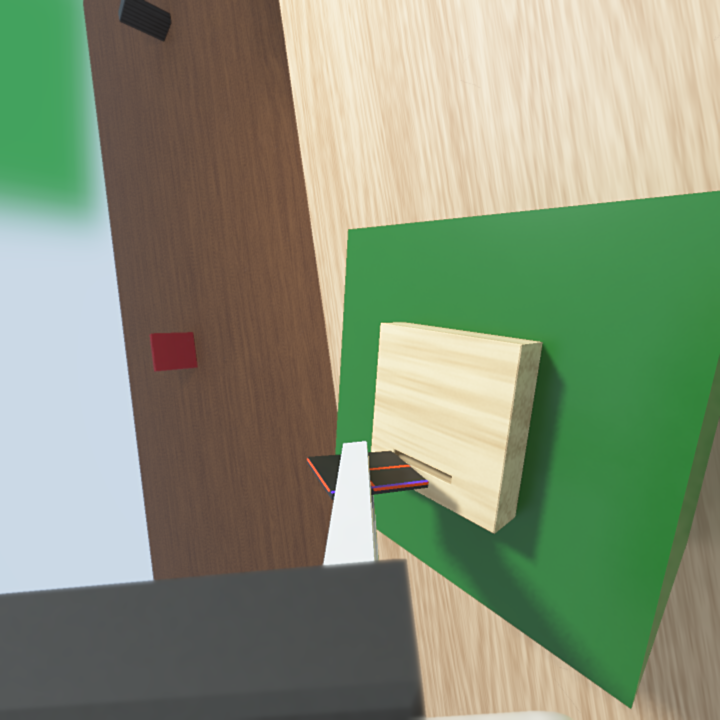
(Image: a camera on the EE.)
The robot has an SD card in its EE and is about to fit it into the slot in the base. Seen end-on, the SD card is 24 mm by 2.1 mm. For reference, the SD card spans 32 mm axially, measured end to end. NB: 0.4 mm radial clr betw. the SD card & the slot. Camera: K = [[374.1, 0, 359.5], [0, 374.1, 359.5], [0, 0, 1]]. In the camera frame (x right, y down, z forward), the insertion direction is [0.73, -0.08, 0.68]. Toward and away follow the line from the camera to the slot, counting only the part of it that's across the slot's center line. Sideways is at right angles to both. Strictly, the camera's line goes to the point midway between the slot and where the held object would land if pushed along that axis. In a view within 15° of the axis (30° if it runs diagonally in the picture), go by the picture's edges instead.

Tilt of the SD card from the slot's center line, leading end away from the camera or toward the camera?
Toward

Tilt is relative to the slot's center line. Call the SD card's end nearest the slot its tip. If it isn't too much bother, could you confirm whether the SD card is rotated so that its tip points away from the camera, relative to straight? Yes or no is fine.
No

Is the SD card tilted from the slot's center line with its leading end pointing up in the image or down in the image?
Down

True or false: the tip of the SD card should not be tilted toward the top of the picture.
False

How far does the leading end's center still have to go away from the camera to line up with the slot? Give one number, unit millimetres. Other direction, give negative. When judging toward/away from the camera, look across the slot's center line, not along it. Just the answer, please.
-0.1

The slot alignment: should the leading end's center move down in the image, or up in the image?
Down

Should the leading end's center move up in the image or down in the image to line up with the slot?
Down

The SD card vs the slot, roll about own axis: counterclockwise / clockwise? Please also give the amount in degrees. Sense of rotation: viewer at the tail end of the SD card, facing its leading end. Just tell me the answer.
0°
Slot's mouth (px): [420, 465]
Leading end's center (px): [408, 467]
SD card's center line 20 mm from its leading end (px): [354, 472]
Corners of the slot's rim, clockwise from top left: [394, 449], [451, 476], [450, 484], [393, 456]
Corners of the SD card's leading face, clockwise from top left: [391, 450], [429, 481], [428, 487], [390, 455]
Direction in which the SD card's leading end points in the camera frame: [0.91, 0.04, 0.42]
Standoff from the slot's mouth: 5.7 mm
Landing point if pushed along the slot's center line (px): [419, 463]
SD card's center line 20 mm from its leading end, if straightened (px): [365, 485]
